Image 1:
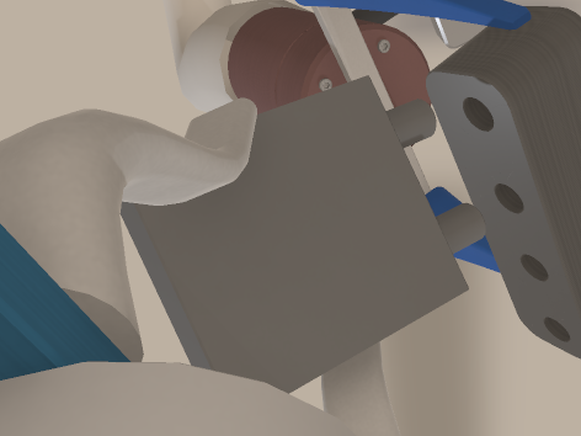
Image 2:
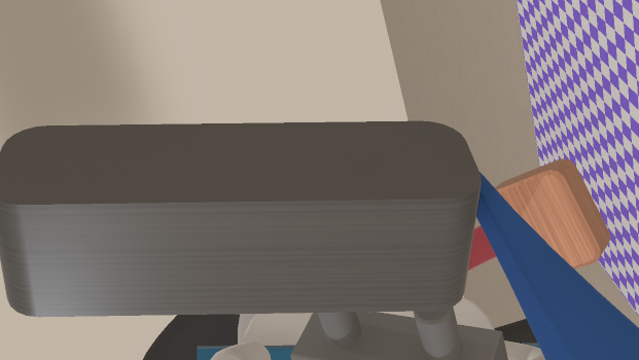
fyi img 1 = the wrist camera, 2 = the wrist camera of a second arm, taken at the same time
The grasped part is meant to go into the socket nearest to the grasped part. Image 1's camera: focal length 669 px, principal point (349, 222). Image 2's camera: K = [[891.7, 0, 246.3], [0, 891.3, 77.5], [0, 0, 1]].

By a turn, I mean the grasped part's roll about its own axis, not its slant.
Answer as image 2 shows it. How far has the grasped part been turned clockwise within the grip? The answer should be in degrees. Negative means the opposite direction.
29

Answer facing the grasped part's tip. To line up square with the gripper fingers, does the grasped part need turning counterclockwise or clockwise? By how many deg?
29° counterclockwise

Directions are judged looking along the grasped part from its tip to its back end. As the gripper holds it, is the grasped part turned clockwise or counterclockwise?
clockwise
